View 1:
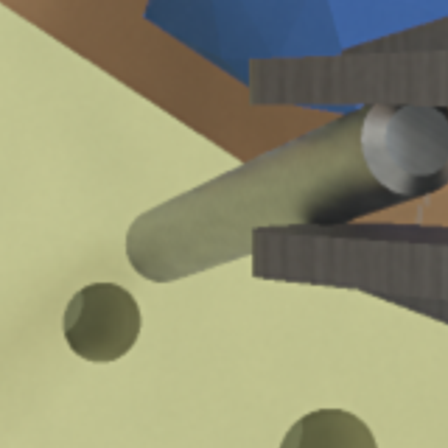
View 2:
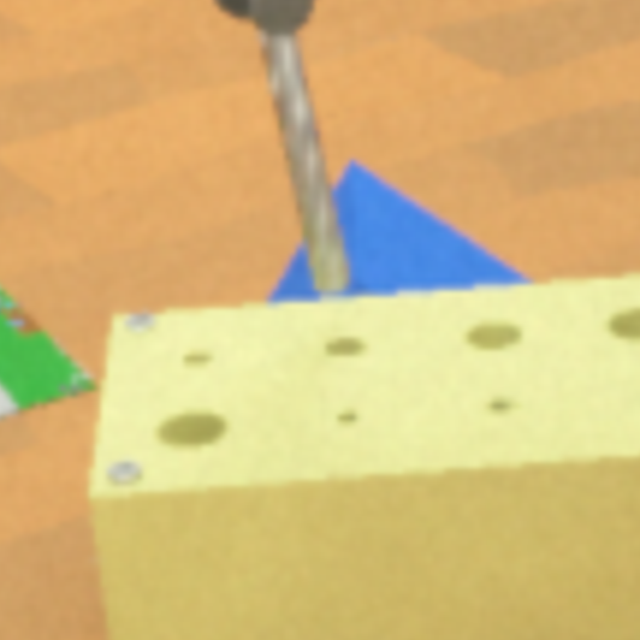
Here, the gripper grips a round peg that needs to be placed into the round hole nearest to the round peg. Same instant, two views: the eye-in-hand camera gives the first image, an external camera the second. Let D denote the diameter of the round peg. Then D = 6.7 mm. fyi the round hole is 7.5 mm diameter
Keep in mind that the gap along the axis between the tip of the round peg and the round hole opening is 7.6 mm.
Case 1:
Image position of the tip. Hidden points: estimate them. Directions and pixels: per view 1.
(159, 246)
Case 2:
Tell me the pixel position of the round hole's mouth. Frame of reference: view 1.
(102, 322)
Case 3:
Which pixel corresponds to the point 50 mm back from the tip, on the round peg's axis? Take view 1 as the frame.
(327, 177)
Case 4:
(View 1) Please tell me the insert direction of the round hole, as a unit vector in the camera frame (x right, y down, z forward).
[-0.33, 0.00, 0.94]
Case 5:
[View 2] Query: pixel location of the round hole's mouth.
(345, 347)
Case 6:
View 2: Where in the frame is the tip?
(334, 289)
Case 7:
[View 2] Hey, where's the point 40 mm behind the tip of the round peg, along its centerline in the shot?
(286, 75)
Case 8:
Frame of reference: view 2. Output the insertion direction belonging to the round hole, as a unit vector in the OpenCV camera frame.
[0.08, 0.87, 0.49]
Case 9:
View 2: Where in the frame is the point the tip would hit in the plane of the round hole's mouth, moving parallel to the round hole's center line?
(337, 327)
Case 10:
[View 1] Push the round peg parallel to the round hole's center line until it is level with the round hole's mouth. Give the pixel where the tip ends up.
(136, 240)
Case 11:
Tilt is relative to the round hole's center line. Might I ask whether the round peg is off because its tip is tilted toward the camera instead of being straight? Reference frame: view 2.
Yes
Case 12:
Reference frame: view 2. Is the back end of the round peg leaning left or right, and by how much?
Left, 7°
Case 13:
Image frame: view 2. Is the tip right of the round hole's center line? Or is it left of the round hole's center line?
Left
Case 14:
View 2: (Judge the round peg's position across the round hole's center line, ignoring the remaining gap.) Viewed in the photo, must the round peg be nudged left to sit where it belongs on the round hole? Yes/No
No
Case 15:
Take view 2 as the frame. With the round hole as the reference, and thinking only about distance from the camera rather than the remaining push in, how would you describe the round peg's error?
Further from the camera than the target
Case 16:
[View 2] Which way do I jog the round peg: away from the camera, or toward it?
toward
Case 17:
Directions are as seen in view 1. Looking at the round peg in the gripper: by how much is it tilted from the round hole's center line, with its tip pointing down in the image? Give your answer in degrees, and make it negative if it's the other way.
8
